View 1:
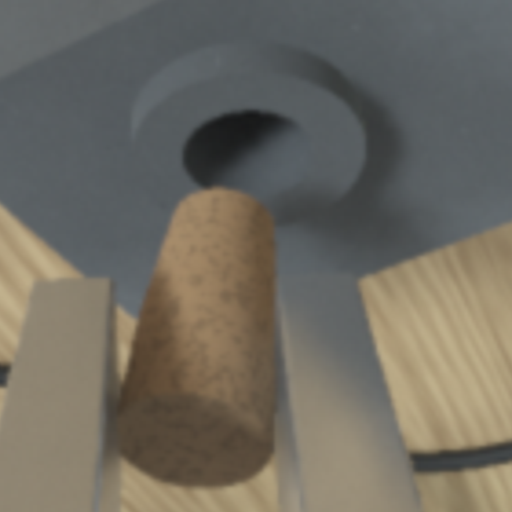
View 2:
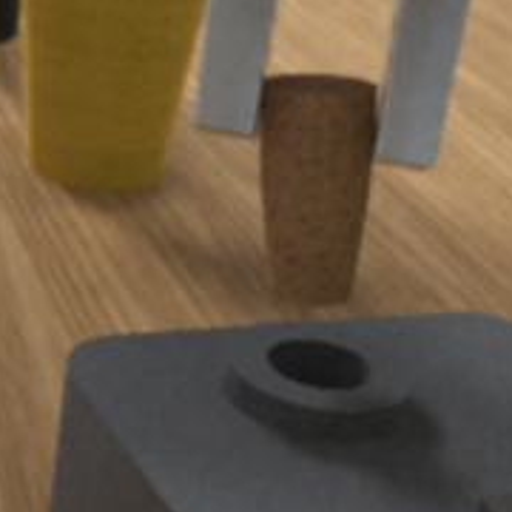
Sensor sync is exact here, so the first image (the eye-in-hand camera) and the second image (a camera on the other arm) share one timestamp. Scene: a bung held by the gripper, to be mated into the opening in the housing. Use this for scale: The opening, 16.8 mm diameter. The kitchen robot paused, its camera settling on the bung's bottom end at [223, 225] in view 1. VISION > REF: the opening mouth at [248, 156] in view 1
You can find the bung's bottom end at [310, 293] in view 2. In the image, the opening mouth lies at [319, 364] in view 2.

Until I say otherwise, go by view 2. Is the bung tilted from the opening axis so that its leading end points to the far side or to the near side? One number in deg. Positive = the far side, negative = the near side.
-4
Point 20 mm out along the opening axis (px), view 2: [343, 245]
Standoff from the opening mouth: 11 mm
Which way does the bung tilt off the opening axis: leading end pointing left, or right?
Right
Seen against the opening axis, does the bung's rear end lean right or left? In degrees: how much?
8 deg left
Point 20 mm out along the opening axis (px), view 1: [255, 282]
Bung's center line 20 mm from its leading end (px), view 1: [205, 353]
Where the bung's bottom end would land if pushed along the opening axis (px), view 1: [221, 156]
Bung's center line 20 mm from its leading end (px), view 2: [316, 164]
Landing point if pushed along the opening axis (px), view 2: [297, 359]
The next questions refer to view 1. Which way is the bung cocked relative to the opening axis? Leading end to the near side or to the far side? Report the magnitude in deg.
5 deg to the far side
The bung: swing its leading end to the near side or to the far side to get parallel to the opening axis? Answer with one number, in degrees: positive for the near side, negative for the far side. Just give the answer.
5
